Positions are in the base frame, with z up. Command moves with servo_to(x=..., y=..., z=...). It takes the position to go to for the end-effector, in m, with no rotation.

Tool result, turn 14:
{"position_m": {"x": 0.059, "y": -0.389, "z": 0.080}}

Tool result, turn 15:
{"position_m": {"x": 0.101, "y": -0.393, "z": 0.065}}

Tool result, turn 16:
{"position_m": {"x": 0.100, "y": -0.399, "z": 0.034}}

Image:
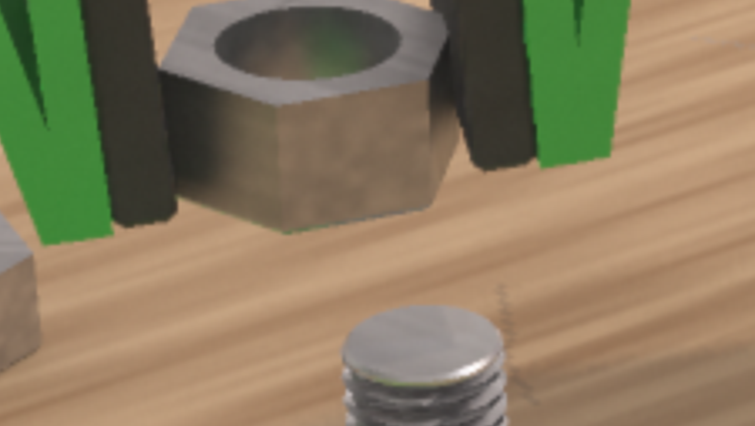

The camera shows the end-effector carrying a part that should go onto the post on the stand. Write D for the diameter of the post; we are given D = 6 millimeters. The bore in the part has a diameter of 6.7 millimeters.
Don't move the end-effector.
servo_to(x=0.100, y=-0.399, z=0.034)

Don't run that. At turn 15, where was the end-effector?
{"x": 0.101, "y": -0.393, "z": 0.065}

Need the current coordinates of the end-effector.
{"x": 0.100, "y": -0.399, "z": 0.034}

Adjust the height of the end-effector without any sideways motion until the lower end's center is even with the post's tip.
servo_to(x=0.100, y=-0.399, z=0.028)
